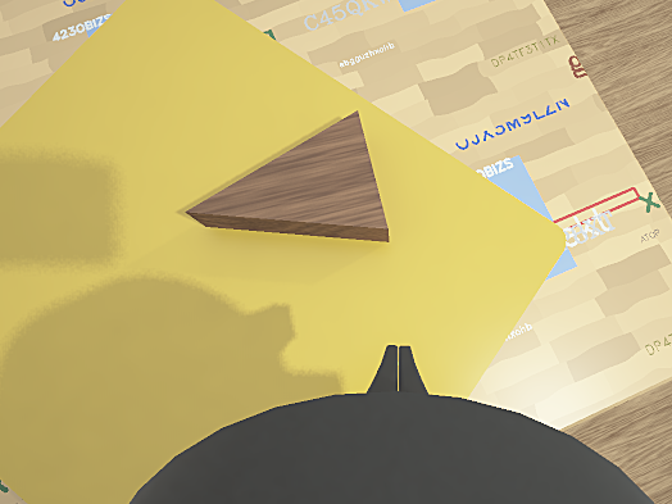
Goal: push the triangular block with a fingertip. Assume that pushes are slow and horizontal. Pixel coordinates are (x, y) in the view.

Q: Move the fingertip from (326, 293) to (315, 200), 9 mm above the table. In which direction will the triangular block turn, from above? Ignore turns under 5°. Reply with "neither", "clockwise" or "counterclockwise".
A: neither
